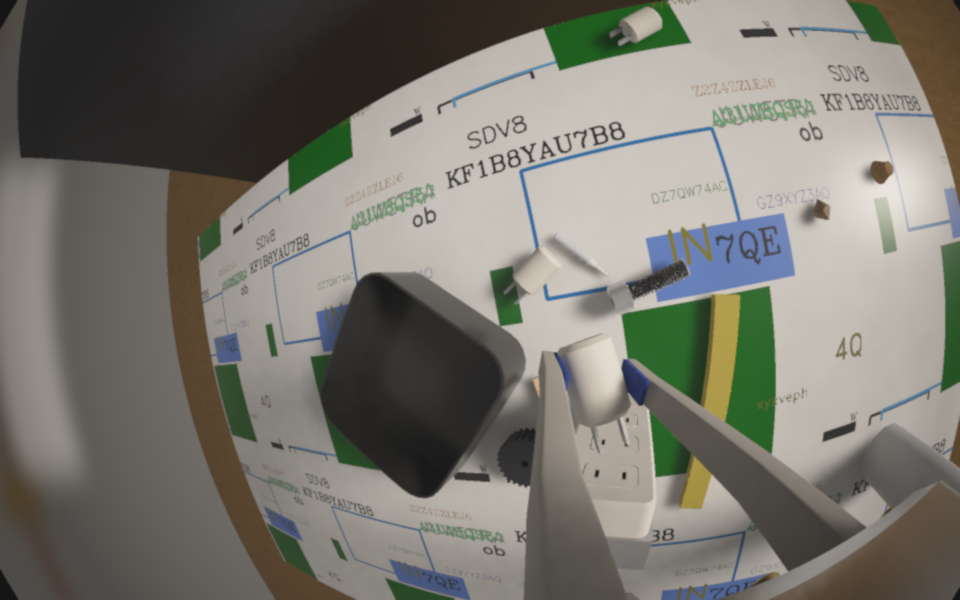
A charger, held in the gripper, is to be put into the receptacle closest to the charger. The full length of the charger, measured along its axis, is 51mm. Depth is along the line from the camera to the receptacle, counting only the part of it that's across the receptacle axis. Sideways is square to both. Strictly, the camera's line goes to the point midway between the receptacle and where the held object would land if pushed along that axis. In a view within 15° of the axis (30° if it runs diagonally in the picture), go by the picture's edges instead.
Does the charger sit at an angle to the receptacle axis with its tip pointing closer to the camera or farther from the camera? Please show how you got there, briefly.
If it were straight, the charger would be seen about 62° from end-on
It's seen about 69° from end-on
Its tail end leans 69 - 62 = 7° farther from the camera, so its tip points closer to the camera
Final answer: Closer

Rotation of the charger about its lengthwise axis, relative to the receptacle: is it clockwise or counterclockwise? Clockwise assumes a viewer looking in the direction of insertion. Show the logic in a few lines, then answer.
Across its tip, its midline runs from (599, 454) to (628, 442)
Matched to the receptacle, that would run from (598, 452) to (629, 444)
So it's rolled about 22° counterclockwise
Final answer: Counterclockwise

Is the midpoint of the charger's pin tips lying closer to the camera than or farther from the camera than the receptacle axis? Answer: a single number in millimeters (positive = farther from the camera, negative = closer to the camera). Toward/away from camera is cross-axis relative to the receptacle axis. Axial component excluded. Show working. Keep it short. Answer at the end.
Tip at (613, 448), receptacle at (610, 474)
Gap along the axis ≈ 13.1 mm
Pushed straight in, it lands at (610, 472)
Its miss has a component of 2.1 px farther from the camera
Scale that way ≈ 1.14 px/mm
Offset = 2.1 / 1.14 = 1.8 mm
Final answer: 1.8

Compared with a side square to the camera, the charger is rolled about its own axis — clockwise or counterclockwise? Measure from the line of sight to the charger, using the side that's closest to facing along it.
Counterclockwise

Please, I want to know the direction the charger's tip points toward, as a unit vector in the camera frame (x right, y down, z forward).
[0.30, 0.94, -0.16]

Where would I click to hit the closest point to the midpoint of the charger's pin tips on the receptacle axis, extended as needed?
(613, 450)

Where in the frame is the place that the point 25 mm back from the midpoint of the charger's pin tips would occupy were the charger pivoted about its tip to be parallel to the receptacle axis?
(619, 396)
